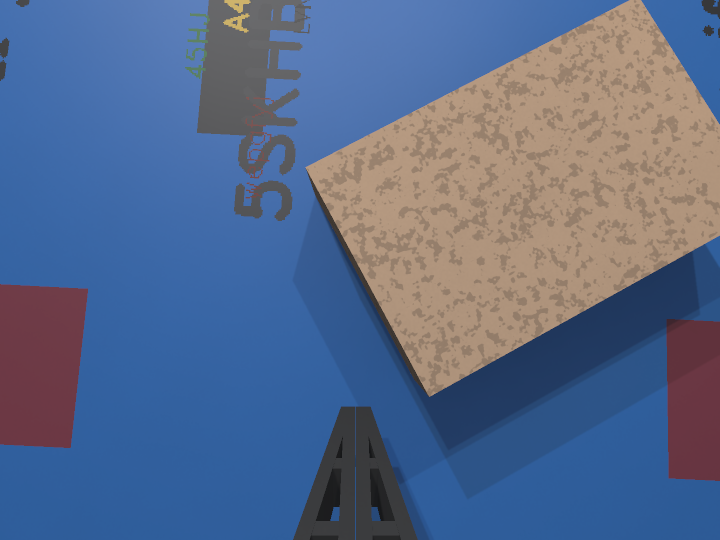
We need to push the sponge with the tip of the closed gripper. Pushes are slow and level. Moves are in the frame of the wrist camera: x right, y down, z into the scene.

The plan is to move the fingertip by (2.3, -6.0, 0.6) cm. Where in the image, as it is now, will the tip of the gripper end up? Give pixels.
(434, 209)

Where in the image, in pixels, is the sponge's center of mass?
(518, 200)

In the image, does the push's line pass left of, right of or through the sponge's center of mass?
Left of it

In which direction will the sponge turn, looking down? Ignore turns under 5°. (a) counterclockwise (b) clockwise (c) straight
b
